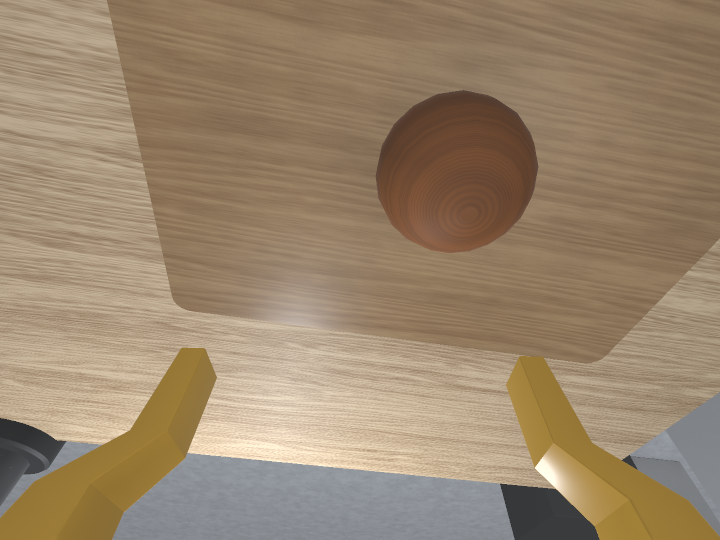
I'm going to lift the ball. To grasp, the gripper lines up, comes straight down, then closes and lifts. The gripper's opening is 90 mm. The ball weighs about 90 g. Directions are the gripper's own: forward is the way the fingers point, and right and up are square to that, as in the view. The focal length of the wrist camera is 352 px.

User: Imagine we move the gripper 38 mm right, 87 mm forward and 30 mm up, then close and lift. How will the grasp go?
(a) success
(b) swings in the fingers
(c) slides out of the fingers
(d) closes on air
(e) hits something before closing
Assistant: a

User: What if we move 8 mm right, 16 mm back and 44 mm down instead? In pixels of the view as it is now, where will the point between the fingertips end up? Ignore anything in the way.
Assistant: [382, 486]

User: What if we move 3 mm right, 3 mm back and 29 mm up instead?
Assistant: [374, 306]

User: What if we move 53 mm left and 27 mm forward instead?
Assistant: [216, 300]

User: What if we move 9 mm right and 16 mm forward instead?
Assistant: [389, 329]

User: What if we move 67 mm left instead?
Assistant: [139, 362]

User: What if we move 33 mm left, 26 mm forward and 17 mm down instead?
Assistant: [276, 334]

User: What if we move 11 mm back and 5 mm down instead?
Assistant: [360, 409]

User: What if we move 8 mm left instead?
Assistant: [334, 367]
